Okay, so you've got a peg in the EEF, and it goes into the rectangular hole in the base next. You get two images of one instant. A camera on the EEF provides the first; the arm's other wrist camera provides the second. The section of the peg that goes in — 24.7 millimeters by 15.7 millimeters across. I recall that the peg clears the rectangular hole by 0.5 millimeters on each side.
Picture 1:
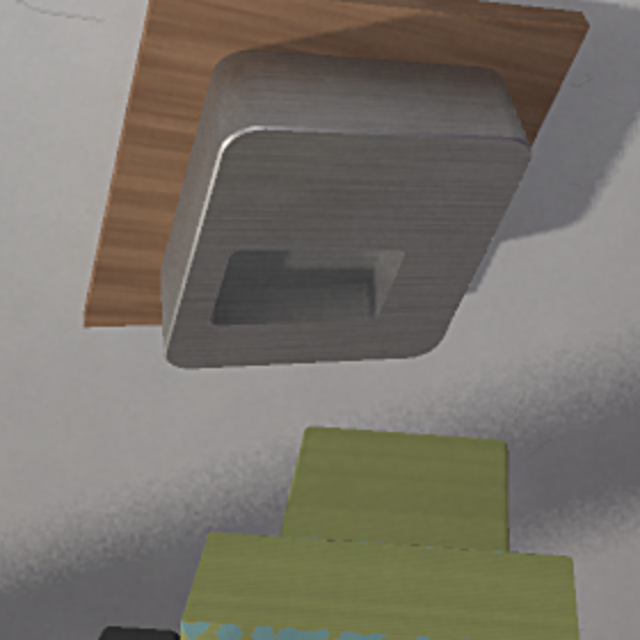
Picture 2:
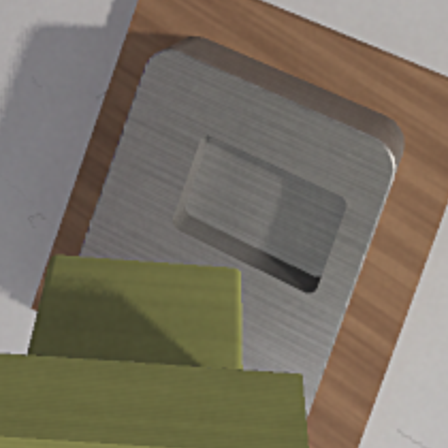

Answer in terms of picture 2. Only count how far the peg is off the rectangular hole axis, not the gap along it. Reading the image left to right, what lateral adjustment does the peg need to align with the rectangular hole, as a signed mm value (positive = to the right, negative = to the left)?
+7 mm
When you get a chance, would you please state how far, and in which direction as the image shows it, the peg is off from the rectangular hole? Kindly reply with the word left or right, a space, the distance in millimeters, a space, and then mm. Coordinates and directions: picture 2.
left 7 mm
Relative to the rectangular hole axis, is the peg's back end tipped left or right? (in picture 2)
right
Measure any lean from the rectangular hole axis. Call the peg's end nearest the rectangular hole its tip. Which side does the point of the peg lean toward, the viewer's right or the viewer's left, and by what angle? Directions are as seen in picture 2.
The viewer's left, 14.8°
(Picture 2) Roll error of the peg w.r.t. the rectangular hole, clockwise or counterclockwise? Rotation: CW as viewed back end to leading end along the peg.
counterclockwise
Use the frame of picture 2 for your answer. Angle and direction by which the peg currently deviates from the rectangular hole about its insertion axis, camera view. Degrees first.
11.9° counterclockwise
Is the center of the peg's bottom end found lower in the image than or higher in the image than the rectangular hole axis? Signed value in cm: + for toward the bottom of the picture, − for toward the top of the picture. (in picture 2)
0.2
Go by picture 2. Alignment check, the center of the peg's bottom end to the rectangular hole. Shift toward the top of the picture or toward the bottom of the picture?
up
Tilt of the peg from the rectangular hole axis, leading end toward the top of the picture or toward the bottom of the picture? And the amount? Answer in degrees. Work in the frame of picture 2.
up, 20.3°
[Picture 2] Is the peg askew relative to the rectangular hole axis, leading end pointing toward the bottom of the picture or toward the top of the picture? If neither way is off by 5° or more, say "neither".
up
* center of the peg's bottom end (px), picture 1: (402, 484)
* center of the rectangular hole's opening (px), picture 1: (308, 287)
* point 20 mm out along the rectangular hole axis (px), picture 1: (329, 413)
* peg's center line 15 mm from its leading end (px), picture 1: (390, 592)
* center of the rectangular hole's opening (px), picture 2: (257, 213)
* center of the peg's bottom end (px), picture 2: (142, 310)
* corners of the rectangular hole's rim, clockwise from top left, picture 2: (203, 132), (349, 199), (314, 297), (170, 226)
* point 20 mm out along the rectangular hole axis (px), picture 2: (223, 260)
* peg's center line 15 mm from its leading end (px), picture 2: (131, 409)
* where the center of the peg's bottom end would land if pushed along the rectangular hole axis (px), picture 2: (214, 224)
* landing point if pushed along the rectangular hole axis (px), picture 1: (356, 265)
